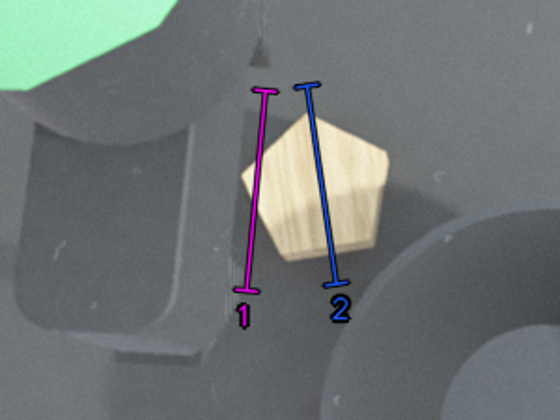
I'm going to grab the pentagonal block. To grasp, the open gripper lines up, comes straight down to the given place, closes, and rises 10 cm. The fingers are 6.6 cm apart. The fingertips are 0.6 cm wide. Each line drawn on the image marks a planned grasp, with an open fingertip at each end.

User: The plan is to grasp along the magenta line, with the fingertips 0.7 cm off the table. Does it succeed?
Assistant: No
